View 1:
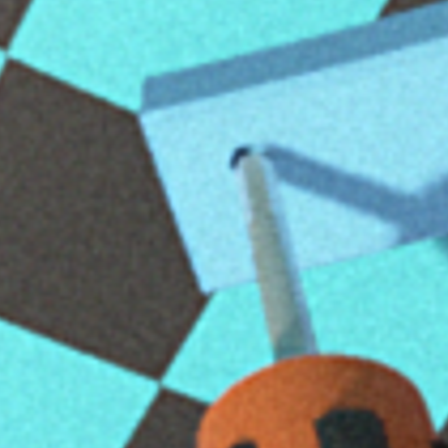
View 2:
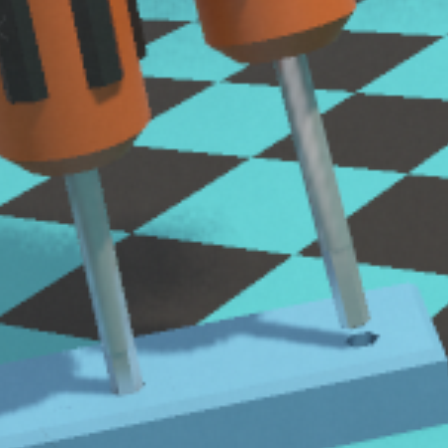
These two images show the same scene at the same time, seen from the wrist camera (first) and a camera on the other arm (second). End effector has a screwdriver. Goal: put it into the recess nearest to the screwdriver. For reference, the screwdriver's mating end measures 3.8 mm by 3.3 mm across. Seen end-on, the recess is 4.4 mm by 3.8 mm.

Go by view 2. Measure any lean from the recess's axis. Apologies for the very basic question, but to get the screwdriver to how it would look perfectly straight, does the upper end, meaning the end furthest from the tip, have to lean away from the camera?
No

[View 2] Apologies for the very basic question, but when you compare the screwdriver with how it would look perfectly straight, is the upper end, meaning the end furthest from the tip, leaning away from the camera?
Yes

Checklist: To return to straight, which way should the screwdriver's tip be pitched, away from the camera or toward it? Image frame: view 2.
The tip should be pitched 8° away from the camera.

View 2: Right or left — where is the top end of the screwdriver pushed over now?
It is pushed over to the left.
